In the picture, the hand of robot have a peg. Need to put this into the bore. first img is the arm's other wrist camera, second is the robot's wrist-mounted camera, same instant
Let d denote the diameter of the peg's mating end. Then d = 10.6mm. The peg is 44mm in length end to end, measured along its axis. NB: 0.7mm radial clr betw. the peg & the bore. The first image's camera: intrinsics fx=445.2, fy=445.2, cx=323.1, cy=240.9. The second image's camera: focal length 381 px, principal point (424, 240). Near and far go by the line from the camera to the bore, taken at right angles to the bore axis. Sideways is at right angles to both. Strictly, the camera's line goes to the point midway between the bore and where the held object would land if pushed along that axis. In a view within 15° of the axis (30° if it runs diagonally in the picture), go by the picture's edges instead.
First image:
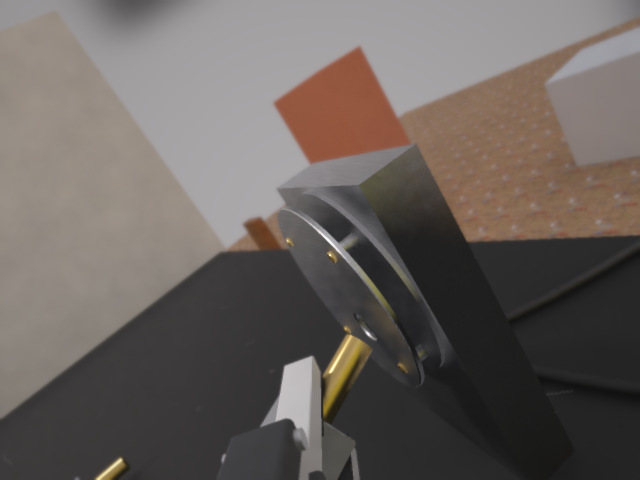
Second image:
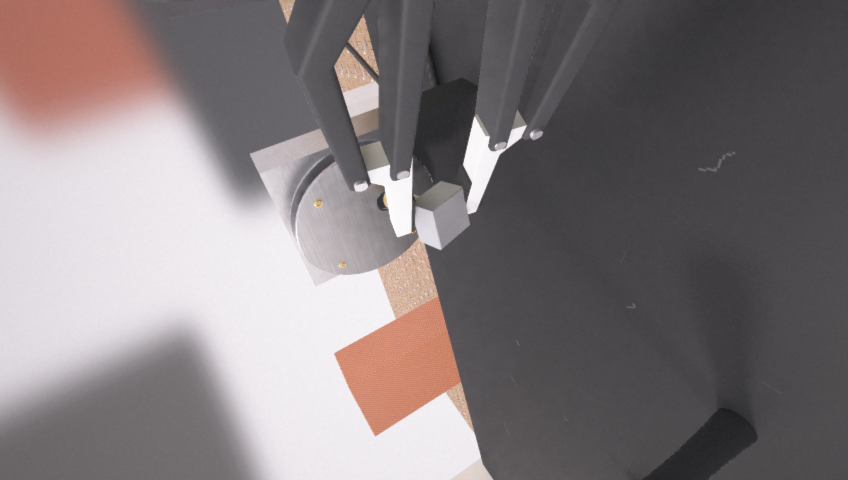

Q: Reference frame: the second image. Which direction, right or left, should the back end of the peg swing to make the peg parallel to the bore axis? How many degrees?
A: 20° left
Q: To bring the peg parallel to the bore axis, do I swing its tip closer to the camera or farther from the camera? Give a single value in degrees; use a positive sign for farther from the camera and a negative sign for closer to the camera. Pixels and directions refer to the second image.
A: -4
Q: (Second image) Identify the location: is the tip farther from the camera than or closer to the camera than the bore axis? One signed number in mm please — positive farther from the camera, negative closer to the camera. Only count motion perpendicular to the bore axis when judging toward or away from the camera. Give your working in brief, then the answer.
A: The second image: tip at (391, 198), bore at (387, 200)
The first image: tip at (359, 342), bore at (364, 326)
Let g be the gap along the axis, d the offset away from the second image's camera, and s the offset to the right in the second image
s ≈ 2.5 mm
In the second image it looks 0.3 mm out along the axis: 0.67 g + 0.74 d - 0.01 s = 0.3
In the first image it looks 5.1 mm out along the axis: 0.98 g + 0.2 d + 0.02 s = 5.1
Solving: g = 6.2 mm, d = -5.2 mm
=> -5.2
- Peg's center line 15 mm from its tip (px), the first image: (338, 379)
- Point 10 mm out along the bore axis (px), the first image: (344, 343)
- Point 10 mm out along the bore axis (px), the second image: (395, 210)
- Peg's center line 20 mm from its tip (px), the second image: (417, 206)
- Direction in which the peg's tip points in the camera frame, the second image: [-0.70, -0.29, 0.66]
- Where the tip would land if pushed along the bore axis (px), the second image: (386, 192)
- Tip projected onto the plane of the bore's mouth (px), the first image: (372, 331)
